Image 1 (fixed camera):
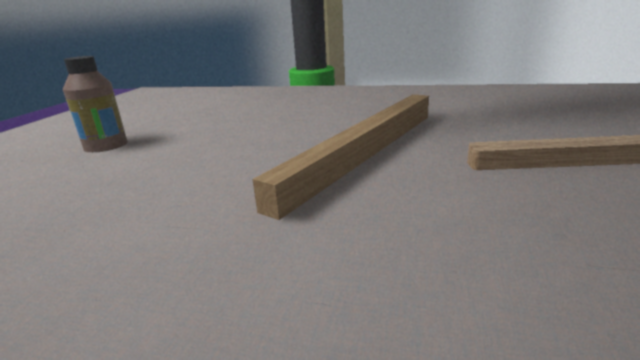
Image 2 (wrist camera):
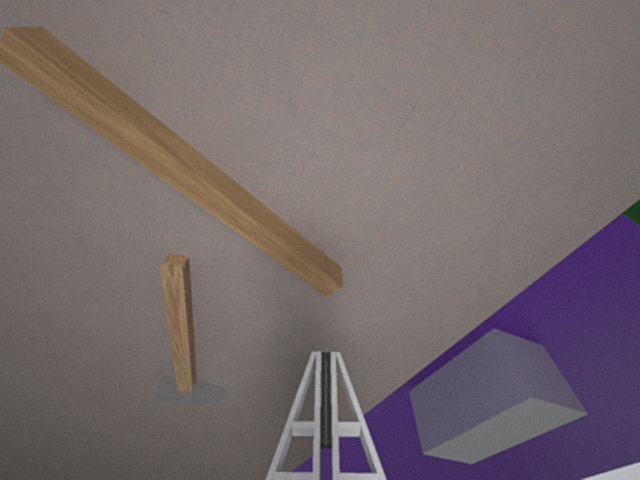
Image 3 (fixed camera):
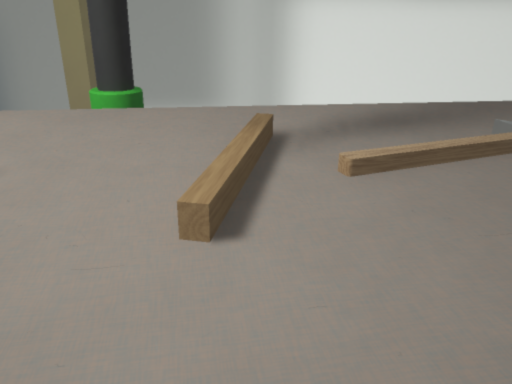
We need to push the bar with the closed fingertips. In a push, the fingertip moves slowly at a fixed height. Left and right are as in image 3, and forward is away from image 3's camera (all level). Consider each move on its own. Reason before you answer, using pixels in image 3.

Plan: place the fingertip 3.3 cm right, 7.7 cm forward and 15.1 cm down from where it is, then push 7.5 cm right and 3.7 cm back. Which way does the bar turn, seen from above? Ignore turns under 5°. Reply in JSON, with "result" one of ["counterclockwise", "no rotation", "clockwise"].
Center of mass: [240, 157]
Path: [220, 122] to [281, 130]
Looking along the push, its line passes 11.2 cm left of the center of mass.
Pushing on the left turns it clockwise.
Answer: {"result": "clockwise"}

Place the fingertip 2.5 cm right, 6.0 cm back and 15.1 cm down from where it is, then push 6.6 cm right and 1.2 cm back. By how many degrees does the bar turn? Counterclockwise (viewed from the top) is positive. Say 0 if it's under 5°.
Center of mass: [240, 157]
Path: [200, 155] to [270, 160]
Looking along the push, its line passes 0.5 cm right of the center of mass.
Pushing on the right turns it counterclockwise.
Answer: 19

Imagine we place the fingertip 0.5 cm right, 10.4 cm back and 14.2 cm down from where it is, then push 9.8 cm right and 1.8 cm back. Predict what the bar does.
Center of mass: [240, 157]
Path: [170, 160] to [287, 169]
Looking along the push, its line passes 5.2 cm right of the center of mass.
Pushing on the right turns it counterclockwise.
Answer: It slides, and turns counterclockwise by about 25° (seen from above).

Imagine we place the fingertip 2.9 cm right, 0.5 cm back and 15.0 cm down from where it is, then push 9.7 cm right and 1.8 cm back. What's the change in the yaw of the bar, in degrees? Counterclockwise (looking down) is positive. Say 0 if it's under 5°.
Center of mass: [240, 157]
Path: [210, 139] to [302, 145]
Looking along the push, its line passes 5.0 cm left of the center of mass.
Pushing on the left turns it clockwise.
Answer: -28

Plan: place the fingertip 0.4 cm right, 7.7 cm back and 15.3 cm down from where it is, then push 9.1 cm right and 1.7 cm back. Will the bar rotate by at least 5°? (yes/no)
Center of mass: [240, 157]
Path: [175, 163] to [275, 170]
Looking along the push, its line passes 2.5 cm right of the center of mass.
Pushing on the right turns it counterclockwise.
Answer: yes
